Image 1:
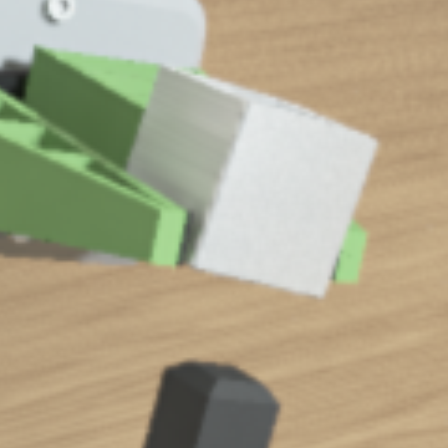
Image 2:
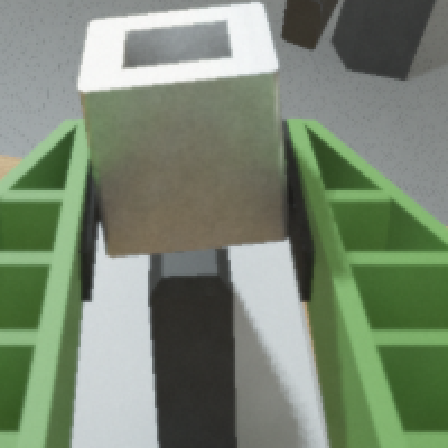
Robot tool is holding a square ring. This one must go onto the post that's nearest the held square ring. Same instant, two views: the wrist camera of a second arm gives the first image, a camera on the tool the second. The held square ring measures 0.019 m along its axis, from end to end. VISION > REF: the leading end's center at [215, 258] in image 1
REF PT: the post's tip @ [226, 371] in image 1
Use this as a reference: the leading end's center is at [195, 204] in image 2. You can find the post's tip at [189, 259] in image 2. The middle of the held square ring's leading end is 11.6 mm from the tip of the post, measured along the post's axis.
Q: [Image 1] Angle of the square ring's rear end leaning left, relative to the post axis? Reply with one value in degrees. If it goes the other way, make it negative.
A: -4.1
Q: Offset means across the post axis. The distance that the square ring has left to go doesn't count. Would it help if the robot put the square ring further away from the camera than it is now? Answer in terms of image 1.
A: No
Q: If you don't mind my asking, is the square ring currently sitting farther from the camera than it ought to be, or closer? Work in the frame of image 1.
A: farther
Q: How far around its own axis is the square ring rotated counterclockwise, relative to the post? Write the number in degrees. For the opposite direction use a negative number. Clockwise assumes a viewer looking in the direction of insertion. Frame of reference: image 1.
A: 0.0
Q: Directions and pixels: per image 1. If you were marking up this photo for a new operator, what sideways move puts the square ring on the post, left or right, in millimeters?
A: Right, 4.5 mm
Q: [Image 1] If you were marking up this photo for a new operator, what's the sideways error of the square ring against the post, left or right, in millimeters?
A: Left, 4.5 mm
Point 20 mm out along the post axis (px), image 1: [271, 204]
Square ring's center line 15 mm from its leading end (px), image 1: [257, 136]
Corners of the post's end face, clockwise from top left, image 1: [188, 359], [233, 365], [264, 383], [218, 378]
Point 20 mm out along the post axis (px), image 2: [182, 111]
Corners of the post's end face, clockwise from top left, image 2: [162, 245], [215, 243], [217, 274], [162, 276]
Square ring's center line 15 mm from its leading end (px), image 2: [181, 81]
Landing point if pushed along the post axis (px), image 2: [199, 290]
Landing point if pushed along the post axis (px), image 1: [190, 353]
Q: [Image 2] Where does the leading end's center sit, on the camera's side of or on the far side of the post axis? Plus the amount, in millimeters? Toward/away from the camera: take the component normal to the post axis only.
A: Camera's side, 6.3 mm
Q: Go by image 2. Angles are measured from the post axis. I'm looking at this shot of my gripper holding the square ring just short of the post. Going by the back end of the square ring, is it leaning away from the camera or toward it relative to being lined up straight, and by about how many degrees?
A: Away from the camera, 1.6°
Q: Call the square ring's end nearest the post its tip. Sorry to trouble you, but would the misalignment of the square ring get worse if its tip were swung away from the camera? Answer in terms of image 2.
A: No
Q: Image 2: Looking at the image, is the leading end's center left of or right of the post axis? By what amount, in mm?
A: Right, 1.0 mm
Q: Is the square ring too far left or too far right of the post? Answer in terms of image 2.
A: right
